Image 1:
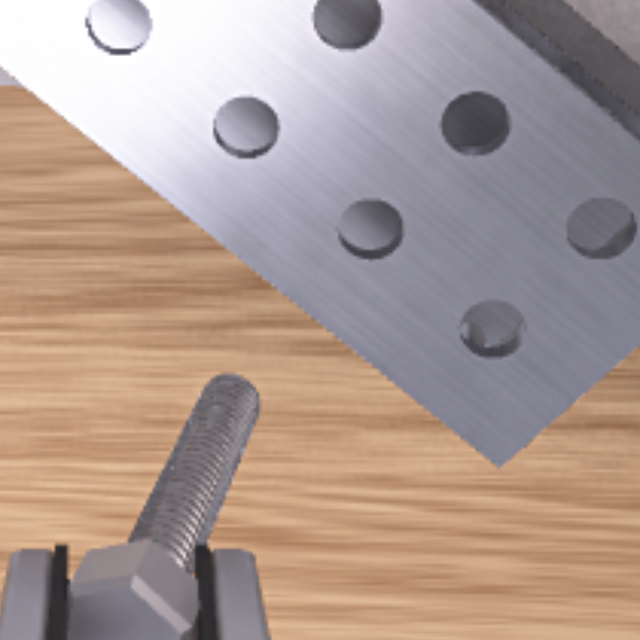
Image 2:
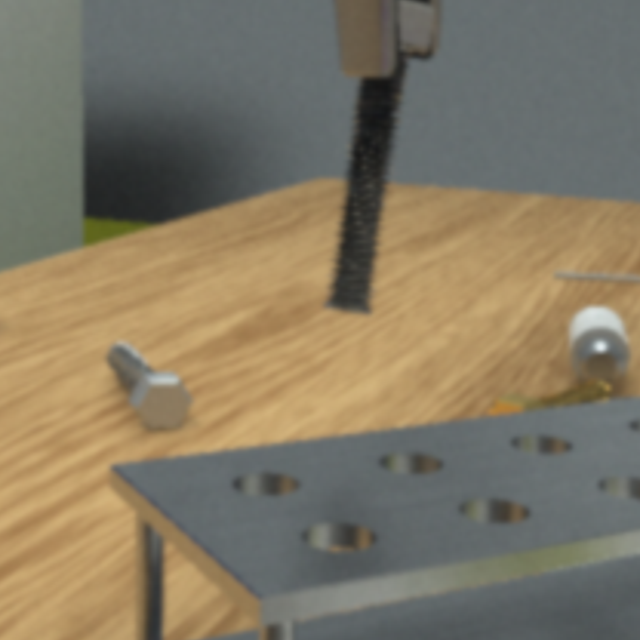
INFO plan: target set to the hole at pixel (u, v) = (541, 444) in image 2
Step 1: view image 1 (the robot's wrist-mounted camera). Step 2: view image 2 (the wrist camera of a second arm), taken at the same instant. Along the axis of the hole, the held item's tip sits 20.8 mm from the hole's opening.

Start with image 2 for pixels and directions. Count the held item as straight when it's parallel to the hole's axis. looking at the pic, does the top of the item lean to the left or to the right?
right

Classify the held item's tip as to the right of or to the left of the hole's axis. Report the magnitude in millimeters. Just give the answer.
left, 37.9 mm

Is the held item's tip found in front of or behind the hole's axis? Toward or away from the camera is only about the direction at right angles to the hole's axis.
behind

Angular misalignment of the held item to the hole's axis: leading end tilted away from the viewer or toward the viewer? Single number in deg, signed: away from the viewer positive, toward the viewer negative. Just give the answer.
-9
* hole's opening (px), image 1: (246, 127)
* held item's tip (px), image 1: (232, 399)
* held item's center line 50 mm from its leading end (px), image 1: (145, 591)
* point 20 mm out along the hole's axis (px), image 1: (241, 170)
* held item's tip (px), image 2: (347, 310)
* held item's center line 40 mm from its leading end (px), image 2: (378, 105)
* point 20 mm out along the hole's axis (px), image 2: (548, 340)
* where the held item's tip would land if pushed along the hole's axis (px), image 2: (344, 413)
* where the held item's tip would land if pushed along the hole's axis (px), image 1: (237, 336)

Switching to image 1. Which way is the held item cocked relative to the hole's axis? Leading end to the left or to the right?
right
